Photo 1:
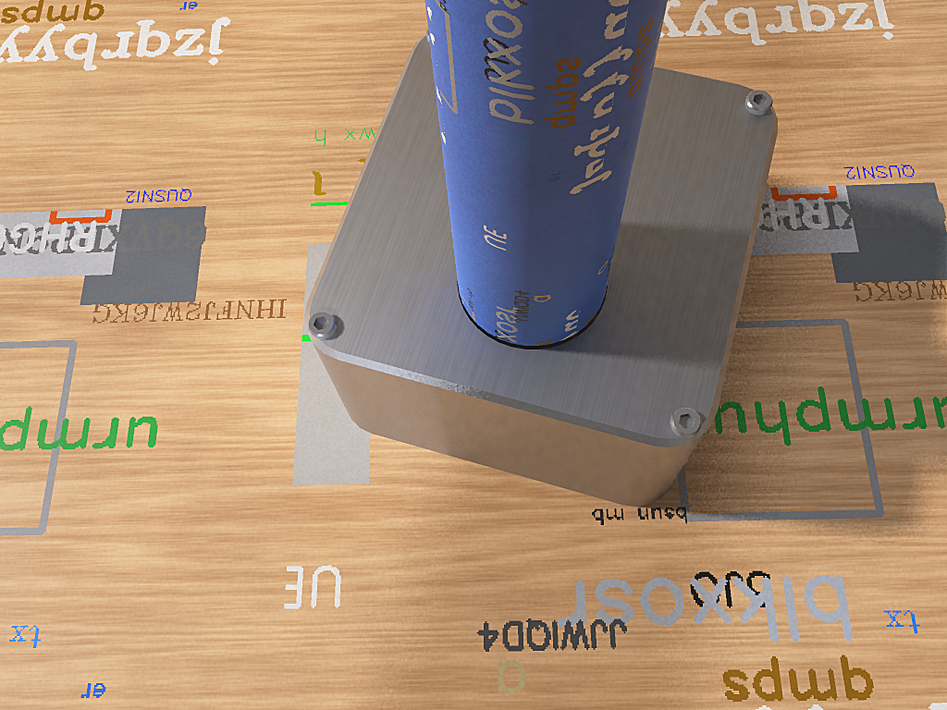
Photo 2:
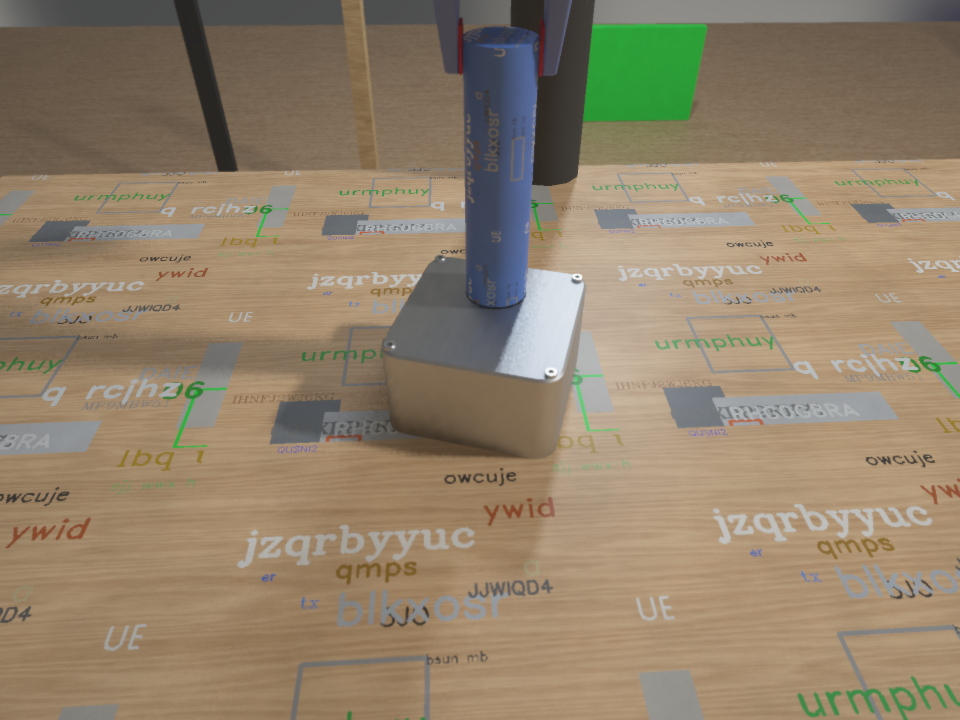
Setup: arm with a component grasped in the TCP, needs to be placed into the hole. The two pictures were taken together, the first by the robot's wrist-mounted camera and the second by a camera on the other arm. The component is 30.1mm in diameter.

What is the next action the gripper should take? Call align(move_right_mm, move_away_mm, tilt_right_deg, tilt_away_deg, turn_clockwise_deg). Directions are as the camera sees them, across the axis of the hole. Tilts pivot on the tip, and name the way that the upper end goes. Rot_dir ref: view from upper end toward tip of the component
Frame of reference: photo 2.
align(0.0, 0.0, 0, 0, 0)
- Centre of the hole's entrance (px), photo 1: (532, 280)
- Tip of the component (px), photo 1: (532, 277)
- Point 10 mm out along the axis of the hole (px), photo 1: (533, 256)
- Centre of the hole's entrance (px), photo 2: (496, 291)
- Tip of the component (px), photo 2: (496, 289)
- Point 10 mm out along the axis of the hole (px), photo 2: (496, 274)
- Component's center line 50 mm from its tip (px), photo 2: (498, 197)
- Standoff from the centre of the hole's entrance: 1 mm
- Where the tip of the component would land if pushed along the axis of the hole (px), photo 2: (496, 291)
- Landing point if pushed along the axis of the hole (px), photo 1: (531, 280)
